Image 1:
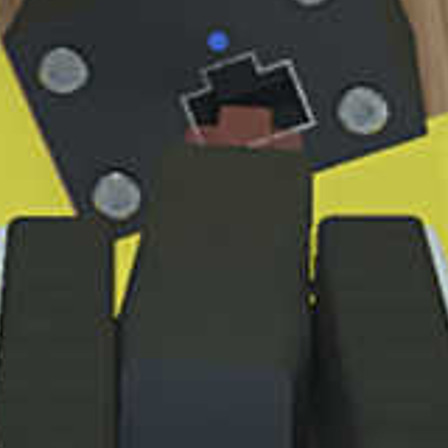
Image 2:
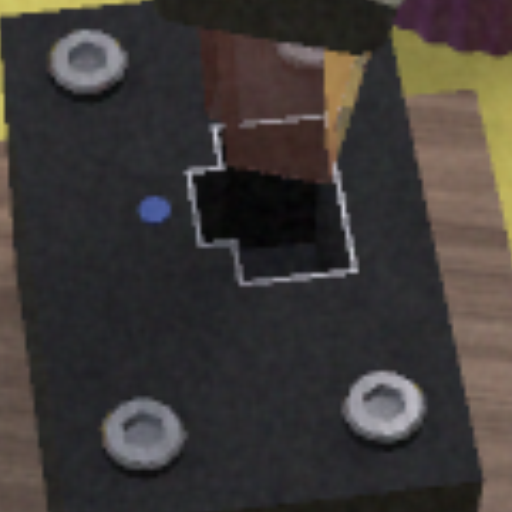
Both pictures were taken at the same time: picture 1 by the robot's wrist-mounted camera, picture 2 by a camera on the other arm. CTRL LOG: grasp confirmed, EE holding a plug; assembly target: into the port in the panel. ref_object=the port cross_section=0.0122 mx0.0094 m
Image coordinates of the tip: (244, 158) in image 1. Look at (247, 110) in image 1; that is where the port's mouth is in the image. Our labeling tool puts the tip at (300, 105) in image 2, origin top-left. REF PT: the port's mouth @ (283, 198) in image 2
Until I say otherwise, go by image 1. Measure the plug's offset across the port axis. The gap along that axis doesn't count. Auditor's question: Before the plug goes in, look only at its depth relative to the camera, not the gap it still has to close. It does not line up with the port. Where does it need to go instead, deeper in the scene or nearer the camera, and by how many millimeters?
Nearer the camera, 1 mm
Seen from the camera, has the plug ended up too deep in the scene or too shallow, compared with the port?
Too deep
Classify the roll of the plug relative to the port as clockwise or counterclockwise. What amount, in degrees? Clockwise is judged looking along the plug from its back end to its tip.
Clockwise, 23.1°
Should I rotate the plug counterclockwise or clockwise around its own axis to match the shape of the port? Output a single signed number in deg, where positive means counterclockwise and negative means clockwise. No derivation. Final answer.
23.1
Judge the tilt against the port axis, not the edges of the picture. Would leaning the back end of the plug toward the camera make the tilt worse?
Yes
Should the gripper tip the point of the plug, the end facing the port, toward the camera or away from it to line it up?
Toward the camera
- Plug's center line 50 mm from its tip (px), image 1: (208, 419)
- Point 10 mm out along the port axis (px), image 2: (288, 110)
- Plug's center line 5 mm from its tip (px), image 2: (298, 56)
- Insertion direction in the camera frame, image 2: [0.00, 0.50, 0.87]
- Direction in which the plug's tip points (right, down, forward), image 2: [0.06, 0.52, 0.85]
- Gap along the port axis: 10 mm
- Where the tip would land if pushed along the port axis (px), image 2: (295, 197)
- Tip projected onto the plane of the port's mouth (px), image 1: (250, 116)
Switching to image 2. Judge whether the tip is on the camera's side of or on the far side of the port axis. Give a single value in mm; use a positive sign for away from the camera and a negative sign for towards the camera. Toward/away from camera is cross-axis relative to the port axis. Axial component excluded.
0
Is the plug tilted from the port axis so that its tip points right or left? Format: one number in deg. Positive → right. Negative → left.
3.9
